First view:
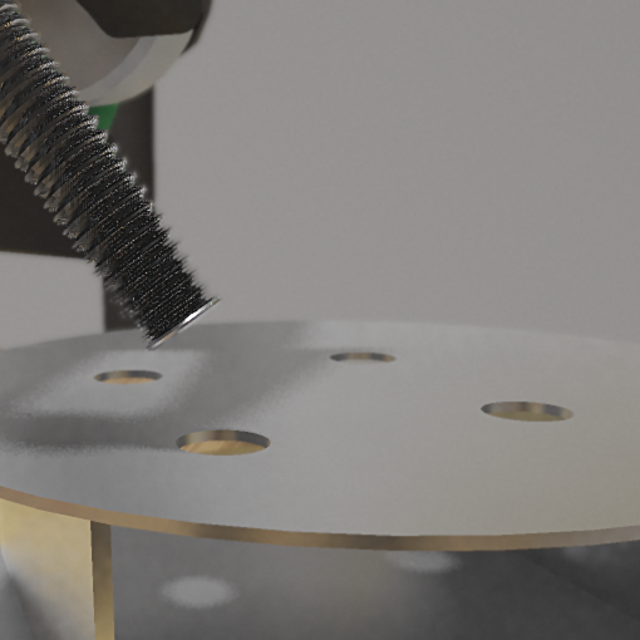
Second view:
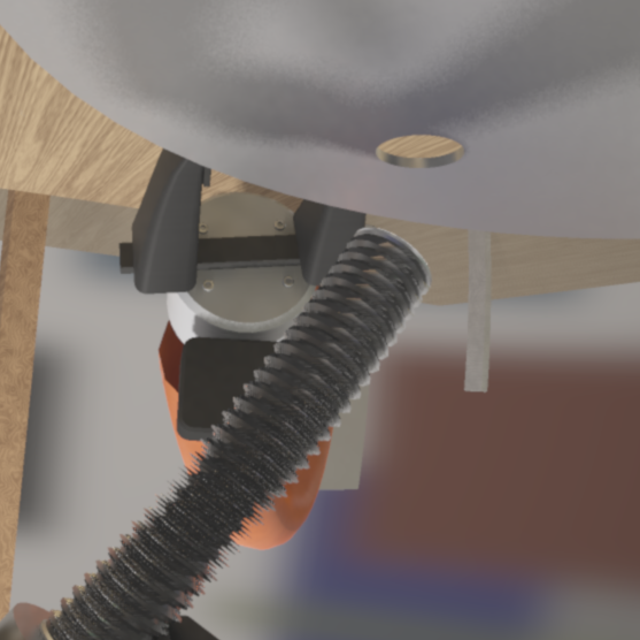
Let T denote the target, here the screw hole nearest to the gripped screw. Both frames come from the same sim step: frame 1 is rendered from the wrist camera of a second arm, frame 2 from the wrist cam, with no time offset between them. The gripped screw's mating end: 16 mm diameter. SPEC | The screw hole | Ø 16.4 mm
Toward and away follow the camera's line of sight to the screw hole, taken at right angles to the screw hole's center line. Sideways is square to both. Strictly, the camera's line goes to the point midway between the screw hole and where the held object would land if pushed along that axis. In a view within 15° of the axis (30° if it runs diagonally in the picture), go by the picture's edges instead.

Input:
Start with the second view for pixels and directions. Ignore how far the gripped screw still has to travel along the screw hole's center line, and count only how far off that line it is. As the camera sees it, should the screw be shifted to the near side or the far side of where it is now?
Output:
the far side
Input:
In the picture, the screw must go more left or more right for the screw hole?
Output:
More right
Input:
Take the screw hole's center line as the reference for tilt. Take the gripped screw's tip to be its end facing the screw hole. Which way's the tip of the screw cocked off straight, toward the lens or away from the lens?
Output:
Away
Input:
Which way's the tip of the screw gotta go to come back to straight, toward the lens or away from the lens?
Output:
Toward
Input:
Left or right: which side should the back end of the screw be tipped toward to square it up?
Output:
Right
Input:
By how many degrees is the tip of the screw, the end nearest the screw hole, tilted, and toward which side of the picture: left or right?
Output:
28° to the right
